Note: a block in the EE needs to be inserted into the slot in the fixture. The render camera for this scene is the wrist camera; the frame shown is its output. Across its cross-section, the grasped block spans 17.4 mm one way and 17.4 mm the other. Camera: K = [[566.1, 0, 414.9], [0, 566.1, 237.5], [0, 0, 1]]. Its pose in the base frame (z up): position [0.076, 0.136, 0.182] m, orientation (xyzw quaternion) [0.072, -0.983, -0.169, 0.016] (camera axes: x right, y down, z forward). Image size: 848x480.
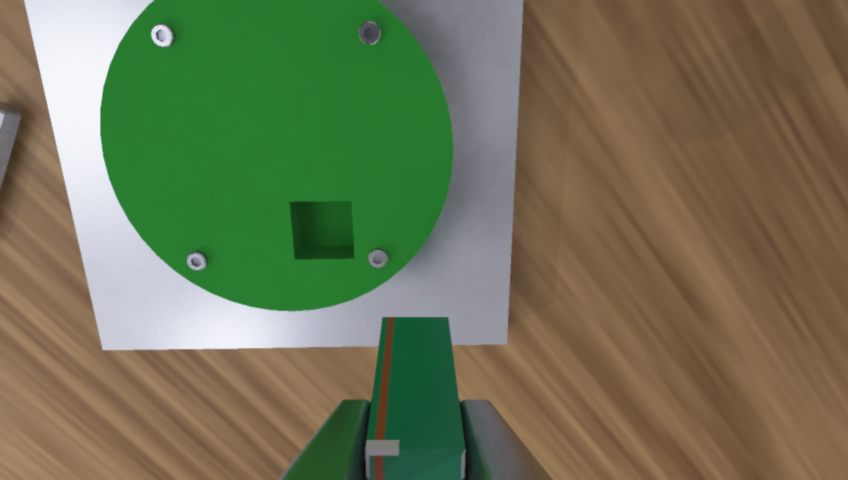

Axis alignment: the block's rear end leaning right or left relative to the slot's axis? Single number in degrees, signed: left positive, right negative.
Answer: 1
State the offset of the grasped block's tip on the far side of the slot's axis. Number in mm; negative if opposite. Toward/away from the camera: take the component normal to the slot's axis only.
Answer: 18.5
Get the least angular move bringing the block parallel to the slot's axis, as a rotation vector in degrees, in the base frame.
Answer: [-2, -1, 0]
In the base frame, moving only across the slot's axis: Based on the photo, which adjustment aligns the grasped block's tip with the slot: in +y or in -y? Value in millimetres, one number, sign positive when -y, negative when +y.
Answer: 19.8
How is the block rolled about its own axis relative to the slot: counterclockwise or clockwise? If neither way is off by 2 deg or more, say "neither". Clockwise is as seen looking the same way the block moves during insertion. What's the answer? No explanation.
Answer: neither
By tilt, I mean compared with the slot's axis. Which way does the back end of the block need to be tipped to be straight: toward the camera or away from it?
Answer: The back end needs to be tipped away from the camera.
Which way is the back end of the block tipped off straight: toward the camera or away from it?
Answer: The back end is tipped toward the camera.
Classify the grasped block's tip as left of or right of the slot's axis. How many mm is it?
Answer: Right, 31.4 mm
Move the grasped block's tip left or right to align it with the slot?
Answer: Left
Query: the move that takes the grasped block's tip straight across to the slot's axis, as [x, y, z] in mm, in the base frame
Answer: [30.7, -19.8, 0.0]
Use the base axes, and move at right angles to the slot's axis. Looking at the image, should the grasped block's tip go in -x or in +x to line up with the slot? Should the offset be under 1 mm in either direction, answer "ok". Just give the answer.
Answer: +x
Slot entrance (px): [322, 230]
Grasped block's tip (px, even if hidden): [415, 345]
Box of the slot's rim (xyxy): [289, 200, 354, 259]
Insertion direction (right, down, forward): [-0.01, -0.33, 0.94]
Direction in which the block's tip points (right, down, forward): [0.00, -0.30, 0.95]
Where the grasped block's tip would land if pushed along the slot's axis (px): [414, 303]
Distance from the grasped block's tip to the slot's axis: 36.5 mm
